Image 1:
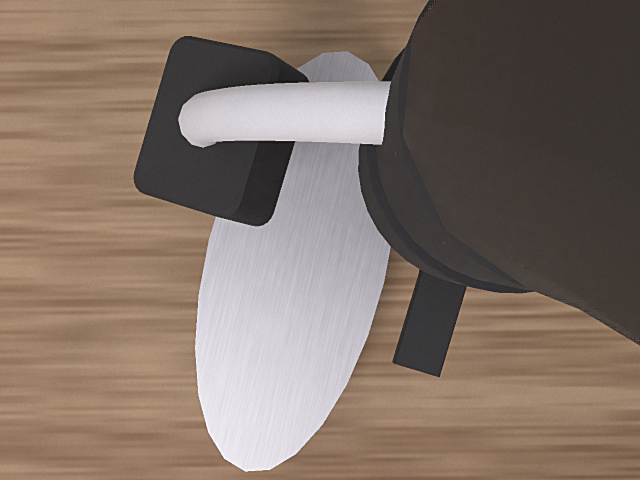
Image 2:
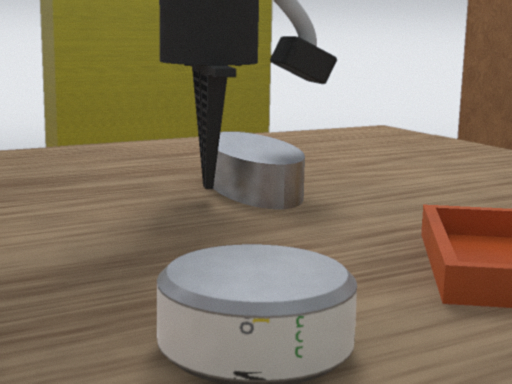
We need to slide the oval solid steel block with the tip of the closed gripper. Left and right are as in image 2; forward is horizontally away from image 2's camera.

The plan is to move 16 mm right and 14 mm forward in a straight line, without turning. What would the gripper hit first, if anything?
The oval solid steel block
